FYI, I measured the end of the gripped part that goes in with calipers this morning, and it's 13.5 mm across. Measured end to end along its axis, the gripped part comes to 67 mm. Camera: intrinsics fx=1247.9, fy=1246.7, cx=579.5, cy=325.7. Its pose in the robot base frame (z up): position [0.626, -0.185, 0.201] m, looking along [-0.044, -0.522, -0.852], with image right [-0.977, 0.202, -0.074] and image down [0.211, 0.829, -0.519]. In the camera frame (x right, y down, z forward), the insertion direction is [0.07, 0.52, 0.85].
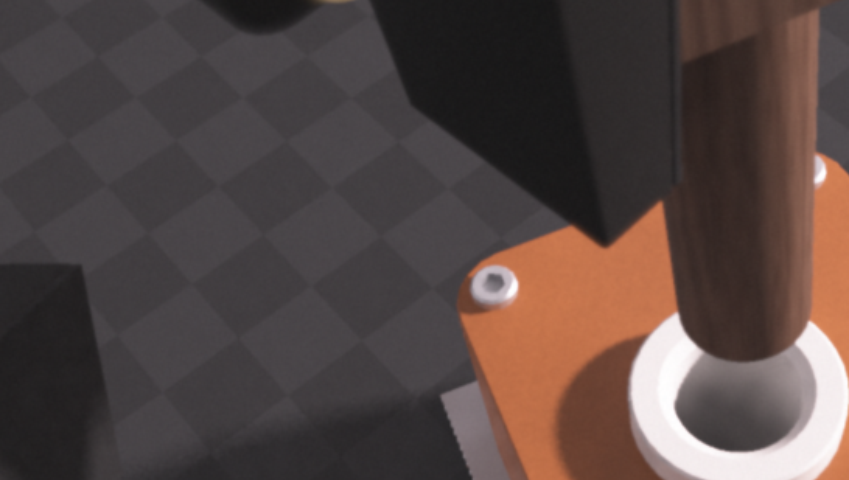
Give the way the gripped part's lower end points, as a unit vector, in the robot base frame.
[-0.06, 0.04, -1.00]

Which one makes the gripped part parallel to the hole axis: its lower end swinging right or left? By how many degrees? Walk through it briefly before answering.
Lower end at (744, 305)
30 mm back along its center line: (732, 102)
If it were straight, that would be at (758, 106)
The difference has a component of 26.7 px left
At about 12.47 px/mm, that's 26.7 / 12.47 = 2.1 mm
Its top leans asin(2.1 / 30) = 4° that way, so its lower end points right
Answer: left, 4°

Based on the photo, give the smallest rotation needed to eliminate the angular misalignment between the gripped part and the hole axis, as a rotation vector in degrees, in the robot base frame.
[-2, -4, 0]

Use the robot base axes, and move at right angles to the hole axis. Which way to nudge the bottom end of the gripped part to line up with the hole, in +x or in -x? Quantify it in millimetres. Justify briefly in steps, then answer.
Move right ≈ -0.1 mm, along [-0.95, 0.33, 0.00]
Move away from the camera ≈ 0.0 mm, along [-0.33, -0.95, 0.00]
x: -0.1 × -0.95 + 0.0 × -0.33 = 0.1 mm
Answer: +x, 0.1 mm

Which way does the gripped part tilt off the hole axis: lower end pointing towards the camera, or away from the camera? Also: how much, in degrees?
towards, 1°
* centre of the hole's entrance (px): (737, 387)
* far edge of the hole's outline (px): (741, 330)
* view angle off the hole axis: 29°
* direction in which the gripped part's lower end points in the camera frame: [0.14, 0.53, 0.83]
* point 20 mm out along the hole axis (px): (744, 291)
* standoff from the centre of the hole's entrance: 17.5 mm
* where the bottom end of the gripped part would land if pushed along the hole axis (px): (738, 387)
